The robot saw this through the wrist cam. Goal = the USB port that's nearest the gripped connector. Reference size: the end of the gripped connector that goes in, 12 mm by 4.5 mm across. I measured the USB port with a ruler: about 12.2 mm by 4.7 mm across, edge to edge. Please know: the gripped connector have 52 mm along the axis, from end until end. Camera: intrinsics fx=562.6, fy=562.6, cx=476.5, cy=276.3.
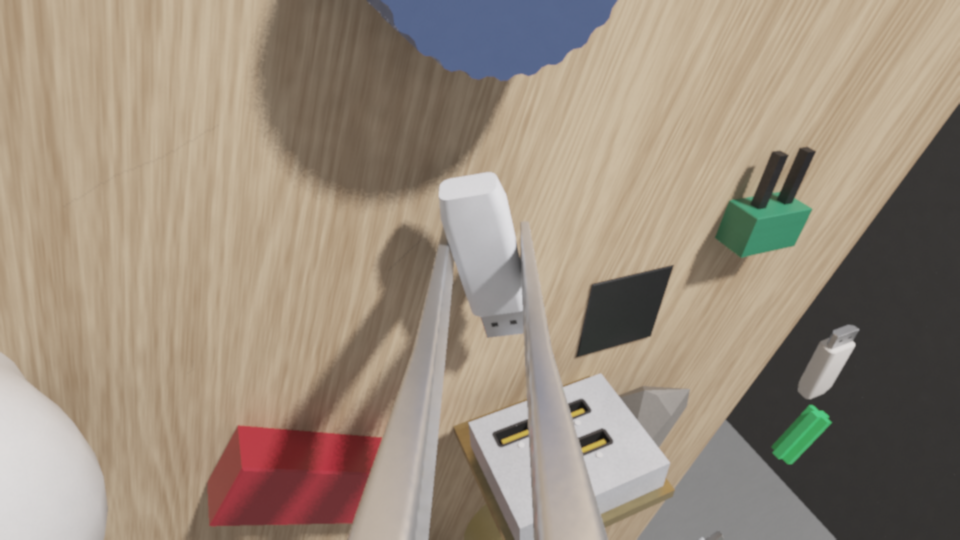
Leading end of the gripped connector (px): [507, 329]
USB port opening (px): [514, 433]
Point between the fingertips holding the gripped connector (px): [486, 237]
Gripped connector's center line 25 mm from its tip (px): [490, 269]
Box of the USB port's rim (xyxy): [494, 421, 534, 445]
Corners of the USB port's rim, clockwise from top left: [494, 434], [527, 421], [534, 432], [500, 445]
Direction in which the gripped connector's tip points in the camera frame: [0.21, 0.69, 0.69]
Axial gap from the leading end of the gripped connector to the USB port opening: 43 mm
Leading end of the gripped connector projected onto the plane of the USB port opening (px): [508, 421]
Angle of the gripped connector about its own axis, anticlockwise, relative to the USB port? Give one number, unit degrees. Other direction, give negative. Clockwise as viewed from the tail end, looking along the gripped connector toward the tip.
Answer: -24.1
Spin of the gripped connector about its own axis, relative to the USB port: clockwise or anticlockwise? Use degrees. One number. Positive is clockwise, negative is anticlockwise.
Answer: +24.1
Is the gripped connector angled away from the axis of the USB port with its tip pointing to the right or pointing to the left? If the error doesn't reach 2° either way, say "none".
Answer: Right
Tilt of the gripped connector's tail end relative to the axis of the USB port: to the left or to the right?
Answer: Left
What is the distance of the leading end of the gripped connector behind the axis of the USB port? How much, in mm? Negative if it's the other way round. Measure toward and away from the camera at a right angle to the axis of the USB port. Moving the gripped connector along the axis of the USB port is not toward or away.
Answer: +5
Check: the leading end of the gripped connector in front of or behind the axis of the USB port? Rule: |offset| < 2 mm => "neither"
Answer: Behind
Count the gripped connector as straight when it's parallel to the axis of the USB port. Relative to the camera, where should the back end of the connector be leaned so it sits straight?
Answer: Away from the camera
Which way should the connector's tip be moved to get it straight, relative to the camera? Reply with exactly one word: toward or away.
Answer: toward
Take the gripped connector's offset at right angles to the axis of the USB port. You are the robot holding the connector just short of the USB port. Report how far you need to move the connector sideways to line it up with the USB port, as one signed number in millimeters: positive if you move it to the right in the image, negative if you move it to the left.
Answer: +2 mm
